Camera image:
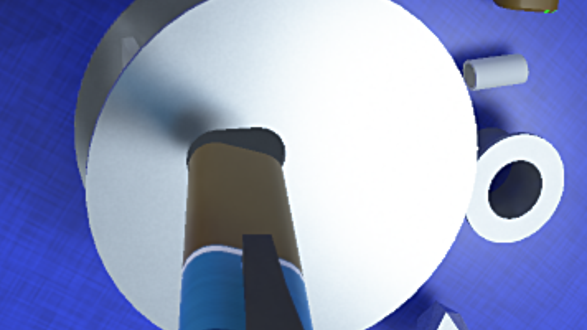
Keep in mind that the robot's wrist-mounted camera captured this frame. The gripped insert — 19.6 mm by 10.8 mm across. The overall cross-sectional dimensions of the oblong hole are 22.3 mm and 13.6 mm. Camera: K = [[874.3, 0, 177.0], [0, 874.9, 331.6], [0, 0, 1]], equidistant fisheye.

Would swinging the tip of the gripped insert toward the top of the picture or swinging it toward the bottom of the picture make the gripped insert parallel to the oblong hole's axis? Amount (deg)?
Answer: 1° down
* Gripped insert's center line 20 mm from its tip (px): [239, 211]
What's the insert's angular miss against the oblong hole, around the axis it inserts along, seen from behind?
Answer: 15 degrees clockwise
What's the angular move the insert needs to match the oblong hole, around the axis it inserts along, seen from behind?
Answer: 15 degrees counterclockwise
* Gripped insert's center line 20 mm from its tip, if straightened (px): [261, 209]
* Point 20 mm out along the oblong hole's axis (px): [260, 192]
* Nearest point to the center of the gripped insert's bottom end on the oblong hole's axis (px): [251, 179]
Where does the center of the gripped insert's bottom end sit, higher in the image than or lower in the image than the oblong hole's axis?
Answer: Higher
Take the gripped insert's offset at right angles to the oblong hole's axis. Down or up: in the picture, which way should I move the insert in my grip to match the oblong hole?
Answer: down
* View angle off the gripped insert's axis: 22°
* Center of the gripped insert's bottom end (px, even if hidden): [236, 170]
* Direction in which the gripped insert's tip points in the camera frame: [0.03, -0.54, 0.84]
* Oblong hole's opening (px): [236, 157]
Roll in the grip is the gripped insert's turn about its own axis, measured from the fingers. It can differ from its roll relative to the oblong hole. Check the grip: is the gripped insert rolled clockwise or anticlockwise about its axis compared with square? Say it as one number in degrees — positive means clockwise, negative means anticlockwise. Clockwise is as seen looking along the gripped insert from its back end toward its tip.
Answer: 15
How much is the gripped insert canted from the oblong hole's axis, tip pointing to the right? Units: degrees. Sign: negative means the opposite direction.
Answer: 12
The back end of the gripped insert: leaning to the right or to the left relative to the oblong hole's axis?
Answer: Left
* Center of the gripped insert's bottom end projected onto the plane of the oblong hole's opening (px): [222, 149]
